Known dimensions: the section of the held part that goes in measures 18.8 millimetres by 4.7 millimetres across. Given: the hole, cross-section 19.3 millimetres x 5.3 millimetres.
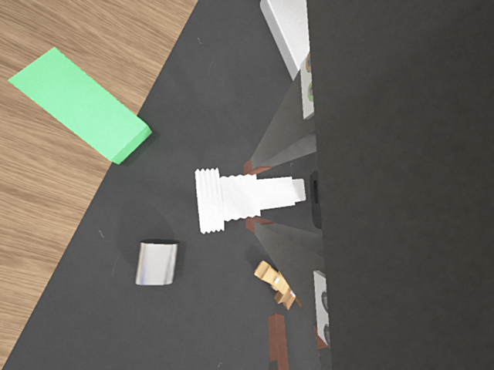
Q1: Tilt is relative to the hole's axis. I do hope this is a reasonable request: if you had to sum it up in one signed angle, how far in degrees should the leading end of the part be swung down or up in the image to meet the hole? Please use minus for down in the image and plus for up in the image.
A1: -4°
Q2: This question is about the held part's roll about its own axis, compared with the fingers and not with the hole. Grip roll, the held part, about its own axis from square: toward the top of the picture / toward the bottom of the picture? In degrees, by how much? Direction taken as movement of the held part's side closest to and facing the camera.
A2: 0 degrees
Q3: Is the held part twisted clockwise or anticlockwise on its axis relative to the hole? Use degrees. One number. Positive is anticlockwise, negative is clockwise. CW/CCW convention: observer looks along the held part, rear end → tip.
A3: 0
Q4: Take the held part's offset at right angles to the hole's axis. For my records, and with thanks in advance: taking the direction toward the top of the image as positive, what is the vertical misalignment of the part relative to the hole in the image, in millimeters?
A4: +2 mm
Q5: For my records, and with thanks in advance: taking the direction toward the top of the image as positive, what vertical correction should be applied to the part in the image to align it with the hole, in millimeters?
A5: -2 mm
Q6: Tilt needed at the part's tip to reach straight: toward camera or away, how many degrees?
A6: Toward, 2°
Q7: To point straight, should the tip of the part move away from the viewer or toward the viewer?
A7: toward
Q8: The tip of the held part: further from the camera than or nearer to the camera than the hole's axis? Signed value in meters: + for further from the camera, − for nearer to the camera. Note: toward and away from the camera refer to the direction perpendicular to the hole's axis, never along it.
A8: +0.007
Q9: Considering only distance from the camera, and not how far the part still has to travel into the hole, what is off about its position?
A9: It is too far from the camera
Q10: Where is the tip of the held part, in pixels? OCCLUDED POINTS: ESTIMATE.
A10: (303,189)
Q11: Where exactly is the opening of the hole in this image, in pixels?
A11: (315,191)
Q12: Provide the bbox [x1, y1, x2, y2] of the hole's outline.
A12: [313, 180, 318, 203]
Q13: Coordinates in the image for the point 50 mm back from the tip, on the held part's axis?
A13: (248,195)
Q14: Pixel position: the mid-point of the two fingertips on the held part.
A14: (249,195)
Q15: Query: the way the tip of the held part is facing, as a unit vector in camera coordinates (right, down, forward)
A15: [0.95, -0.09, 0.31]
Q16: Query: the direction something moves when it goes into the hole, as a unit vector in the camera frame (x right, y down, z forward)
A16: [0.96, -0.03, 0.26]
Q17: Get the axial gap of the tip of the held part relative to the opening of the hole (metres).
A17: 0.007 m
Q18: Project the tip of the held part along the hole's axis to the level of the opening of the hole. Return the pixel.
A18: (310,189)
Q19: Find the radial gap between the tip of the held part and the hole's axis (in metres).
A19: 0.008 m
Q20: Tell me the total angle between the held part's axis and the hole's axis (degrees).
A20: 4 degrees
